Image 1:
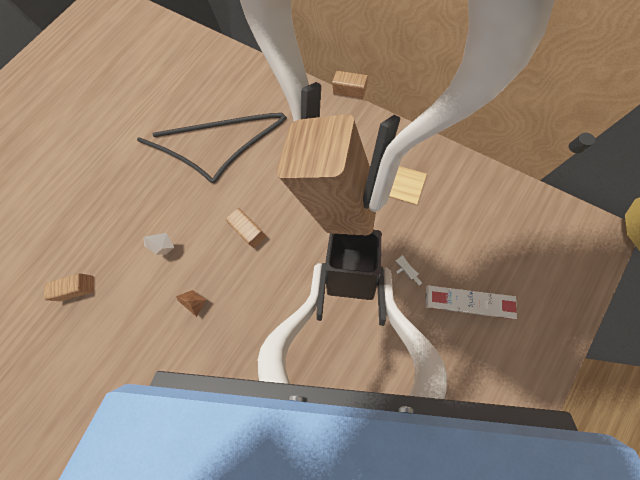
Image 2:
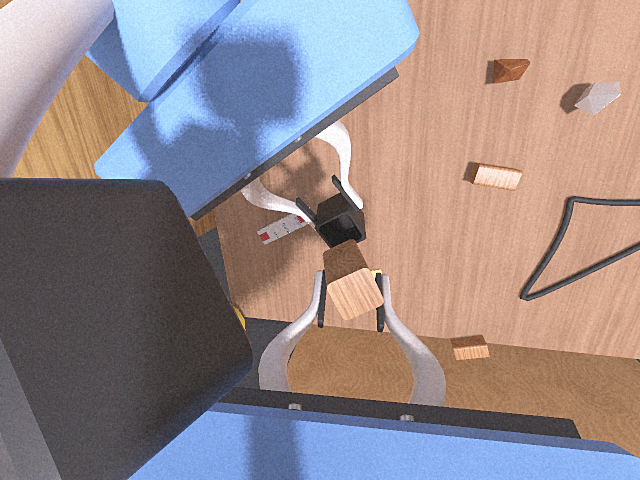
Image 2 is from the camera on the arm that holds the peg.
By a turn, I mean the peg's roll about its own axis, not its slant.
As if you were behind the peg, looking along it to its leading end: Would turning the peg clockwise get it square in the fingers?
yes
